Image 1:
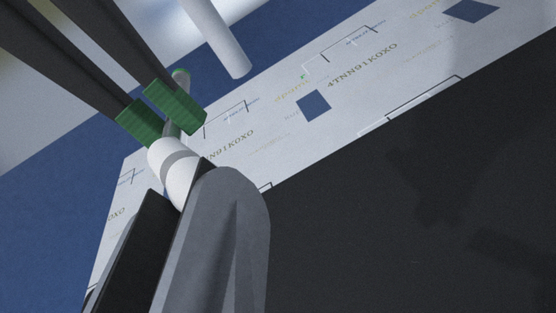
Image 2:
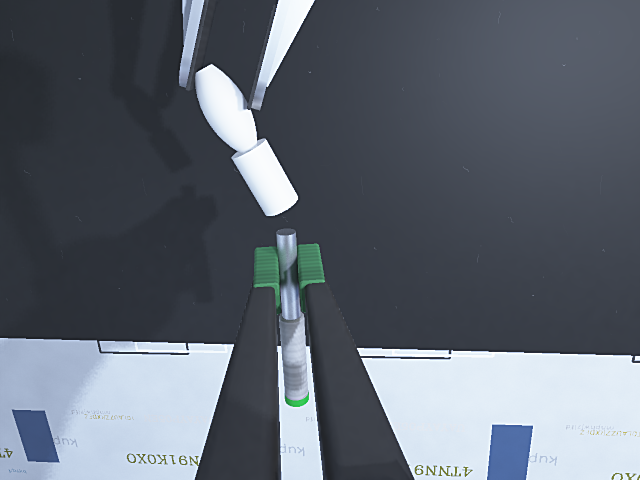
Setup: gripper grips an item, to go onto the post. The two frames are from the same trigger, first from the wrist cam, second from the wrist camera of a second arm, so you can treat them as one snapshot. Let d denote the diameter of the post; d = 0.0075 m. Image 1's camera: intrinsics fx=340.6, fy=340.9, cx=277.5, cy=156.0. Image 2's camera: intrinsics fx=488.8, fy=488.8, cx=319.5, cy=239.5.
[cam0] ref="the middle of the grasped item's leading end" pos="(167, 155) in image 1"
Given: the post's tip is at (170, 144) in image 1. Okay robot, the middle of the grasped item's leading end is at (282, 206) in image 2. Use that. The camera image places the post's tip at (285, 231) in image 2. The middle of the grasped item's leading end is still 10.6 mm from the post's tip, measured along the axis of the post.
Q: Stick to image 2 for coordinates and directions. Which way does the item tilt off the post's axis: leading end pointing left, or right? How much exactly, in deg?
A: right, 25°
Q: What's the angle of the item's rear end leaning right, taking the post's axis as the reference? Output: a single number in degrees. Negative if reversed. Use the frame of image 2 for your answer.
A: -25
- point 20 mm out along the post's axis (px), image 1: (165, 173)
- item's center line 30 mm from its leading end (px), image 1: (188, 177)
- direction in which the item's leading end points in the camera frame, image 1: [-0.48, -0.21, 0.85]
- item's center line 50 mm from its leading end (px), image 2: (208, 79)
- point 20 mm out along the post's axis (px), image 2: (282, 180)
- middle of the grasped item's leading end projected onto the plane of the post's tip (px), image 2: (283, 233)
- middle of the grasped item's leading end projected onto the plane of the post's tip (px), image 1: (169, 141)
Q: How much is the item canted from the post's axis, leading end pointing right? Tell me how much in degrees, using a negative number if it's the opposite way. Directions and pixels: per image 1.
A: -13
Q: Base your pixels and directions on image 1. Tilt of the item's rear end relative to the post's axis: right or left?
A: right
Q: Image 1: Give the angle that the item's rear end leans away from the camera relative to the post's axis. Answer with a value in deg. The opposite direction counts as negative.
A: -22
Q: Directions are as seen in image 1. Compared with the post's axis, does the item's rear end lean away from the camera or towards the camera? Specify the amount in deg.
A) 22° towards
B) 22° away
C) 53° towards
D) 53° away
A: A
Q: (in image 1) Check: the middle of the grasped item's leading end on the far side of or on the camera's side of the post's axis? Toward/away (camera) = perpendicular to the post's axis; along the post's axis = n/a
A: camera's side
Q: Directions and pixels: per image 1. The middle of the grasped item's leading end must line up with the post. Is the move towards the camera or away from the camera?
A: away
